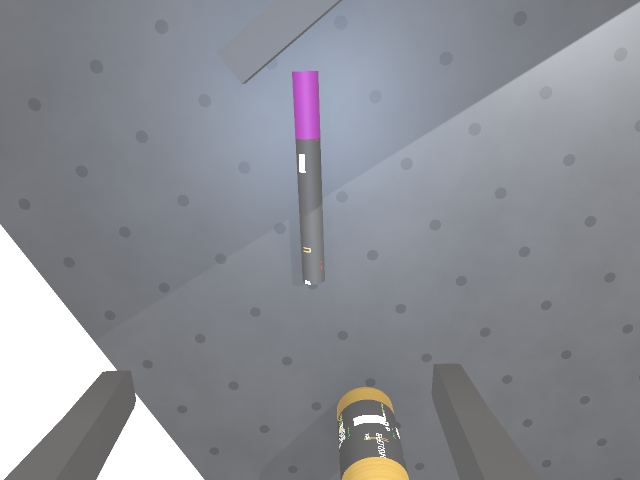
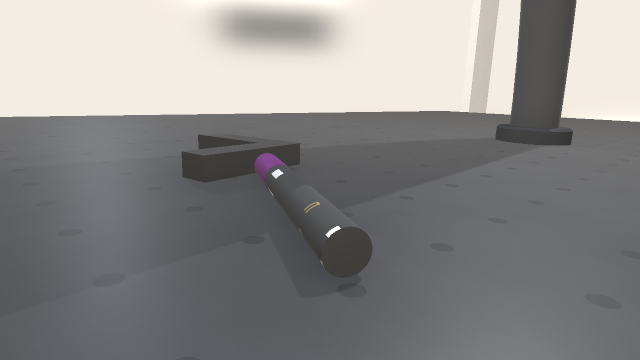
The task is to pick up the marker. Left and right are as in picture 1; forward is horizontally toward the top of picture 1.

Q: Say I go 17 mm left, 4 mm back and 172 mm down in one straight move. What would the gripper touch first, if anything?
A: Nothing
